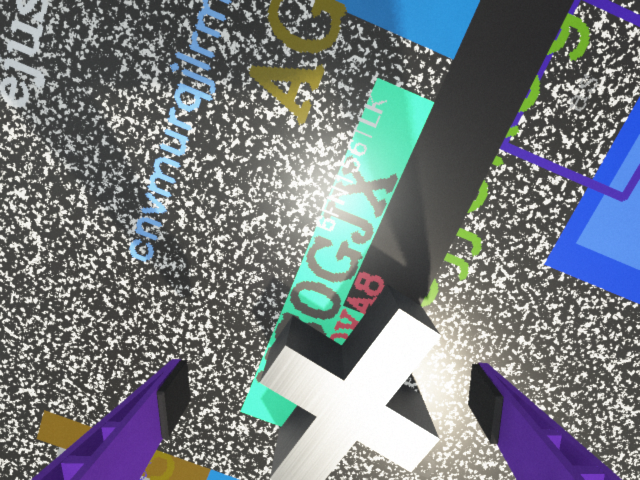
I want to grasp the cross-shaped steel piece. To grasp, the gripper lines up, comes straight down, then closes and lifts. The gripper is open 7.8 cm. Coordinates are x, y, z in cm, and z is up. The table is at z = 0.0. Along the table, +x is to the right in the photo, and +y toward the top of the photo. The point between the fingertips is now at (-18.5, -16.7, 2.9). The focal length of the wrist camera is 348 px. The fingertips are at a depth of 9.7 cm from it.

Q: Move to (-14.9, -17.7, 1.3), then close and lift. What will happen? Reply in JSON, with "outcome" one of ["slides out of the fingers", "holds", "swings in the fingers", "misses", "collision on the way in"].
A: {"outcome": "collision on the way in"}
